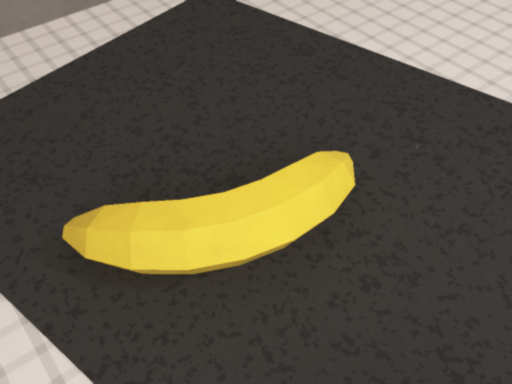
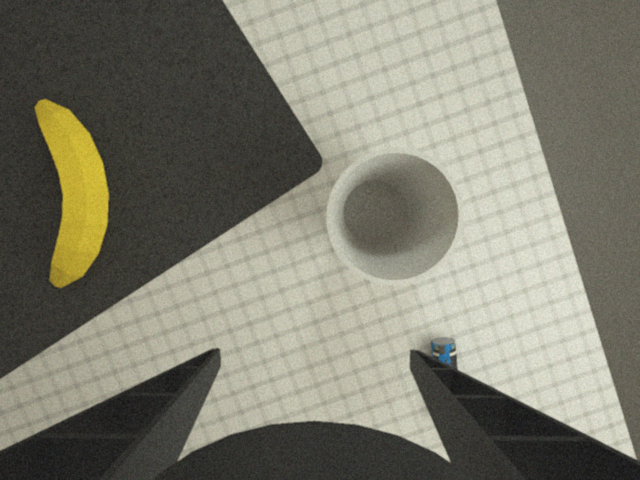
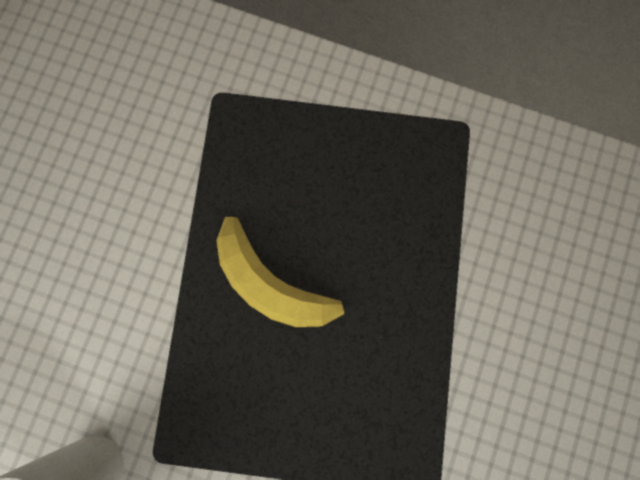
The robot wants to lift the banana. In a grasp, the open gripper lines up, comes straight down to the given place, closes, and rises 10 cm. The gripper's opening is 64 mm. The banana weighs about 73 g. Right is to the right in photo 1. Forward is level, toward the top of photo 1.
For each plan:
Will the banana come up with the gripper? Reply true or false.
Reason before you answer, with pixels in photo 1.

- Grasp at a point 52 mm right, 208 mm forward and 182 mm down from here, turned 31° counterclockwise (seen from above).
Open fingertips: (284, 155) and (396, 218)
Their height above the table: 7 mm
Way in: clear.
The fingers overlap it by 16 mm from their tips.
Width at the pads: 26 mm
Once gripped, the pads press on it head-on.
Weight: about 73 g
Center of mass: (227, 218), 54 mm horizontally from the middle of where it's gripped
The pads can hold that.
Answer: true
